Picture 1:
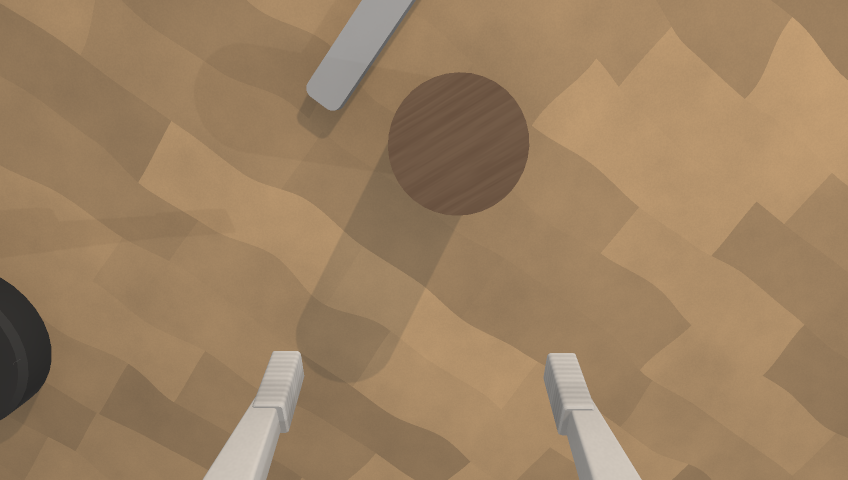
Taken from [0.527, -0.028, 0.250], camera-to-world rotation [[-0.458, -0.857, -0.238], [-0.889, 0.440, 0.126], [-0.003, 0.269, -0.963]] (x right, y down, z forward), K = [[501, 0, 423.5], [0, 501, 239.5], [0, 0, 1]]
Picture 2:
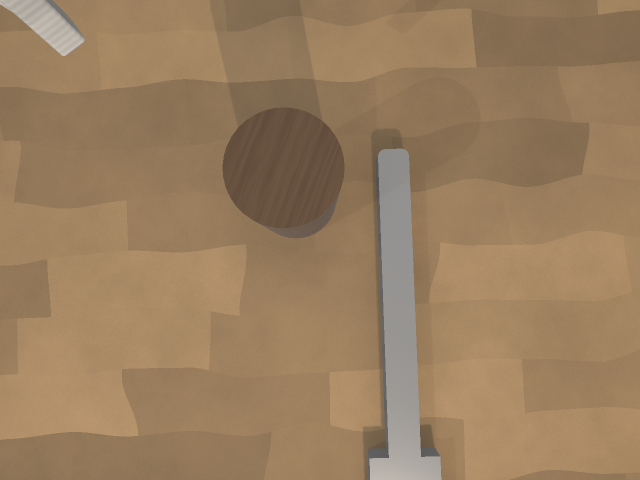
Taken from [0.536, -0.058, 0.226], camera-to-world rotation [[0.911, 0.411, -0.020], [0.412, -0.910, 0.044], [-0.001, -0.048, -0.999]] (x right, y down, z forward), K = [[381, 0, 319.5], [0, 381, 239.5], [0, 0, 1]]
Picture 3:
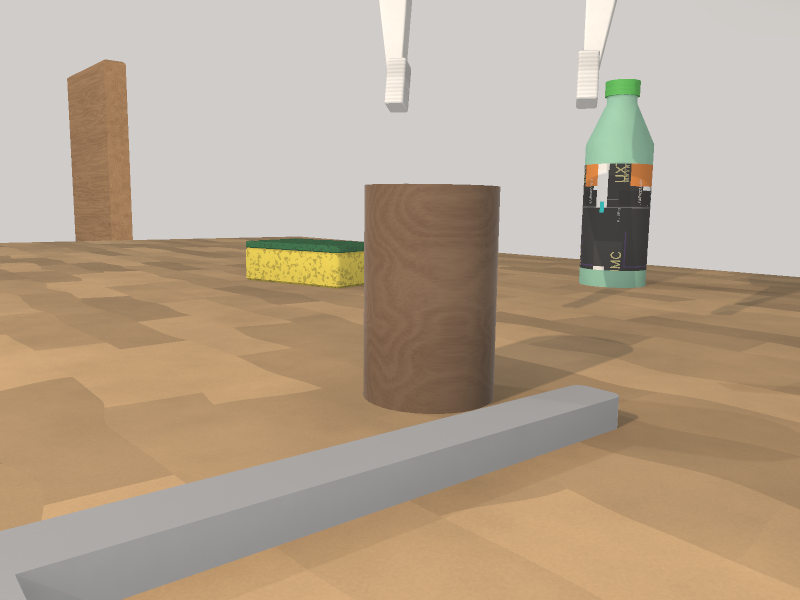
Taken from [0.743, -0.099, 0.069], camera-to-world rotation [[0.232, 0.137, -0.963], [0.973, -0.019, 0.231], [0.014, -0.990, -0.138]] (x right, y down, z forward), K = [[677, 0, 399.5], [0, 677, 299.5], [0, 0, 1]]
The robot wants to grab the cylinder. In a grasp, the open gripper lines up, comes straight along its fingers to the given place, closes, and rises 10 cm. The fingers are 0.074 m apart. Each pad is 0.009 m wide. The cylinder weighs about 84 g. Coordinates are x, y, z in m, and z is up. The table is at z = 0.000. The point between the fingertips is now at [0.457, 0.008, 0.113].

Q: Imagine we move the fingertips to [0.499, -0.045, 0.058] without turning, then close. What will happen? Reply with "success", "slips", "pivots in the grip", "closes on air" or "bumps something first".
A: bumps something first
